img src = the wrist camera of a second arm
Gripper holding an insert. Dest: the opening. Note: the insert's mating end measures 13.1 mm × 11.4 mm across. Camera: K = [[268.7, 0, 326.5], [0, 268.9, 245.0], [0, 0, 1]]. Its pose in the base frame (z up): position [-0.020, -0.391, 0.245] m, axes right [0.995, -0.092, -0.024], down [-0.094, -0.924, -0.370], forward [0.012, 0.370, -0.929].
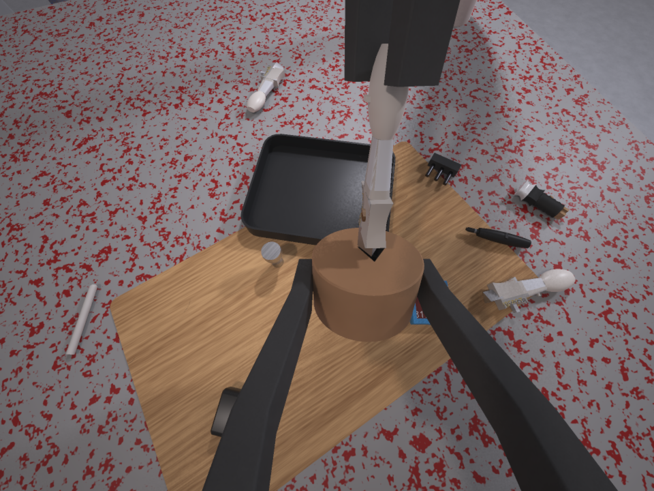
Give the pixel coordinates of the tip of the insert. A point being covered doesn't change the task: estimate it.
(369, 248)
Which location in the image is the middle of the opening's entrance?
(372, 251)
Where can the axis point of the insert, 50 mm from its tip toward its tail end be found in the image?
(379, 165)
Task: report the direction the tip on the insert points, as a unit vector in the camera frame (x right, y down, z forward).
[0.00, 0.81, 0.58]
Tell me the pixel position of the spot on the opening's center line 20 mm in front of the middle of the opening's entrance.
(375, 221)
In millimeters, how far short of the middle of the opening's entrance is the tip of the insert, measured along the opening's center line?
1.8 mm
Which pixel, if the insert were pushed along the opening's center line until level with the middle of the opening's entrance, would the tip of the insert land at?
(368, 251)
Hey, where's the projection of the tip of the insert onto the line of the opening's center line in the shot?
(372, 249)
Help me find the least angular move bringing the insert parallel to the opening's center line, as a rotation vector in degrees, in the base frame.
[-1, 0, 0]
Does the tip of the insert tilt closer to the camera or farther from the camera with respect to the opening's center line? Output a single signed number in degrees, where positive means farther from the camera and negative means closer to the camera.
1
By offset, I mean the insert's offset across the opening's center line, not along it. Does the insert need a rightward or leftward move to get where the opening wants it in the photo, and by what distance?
Rightward, 2.0 mm
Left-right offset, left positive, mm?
2.0 mm
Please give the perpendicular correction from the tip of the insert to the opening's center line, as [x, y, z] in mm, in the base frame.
[2.0, -0.2, 0.0]
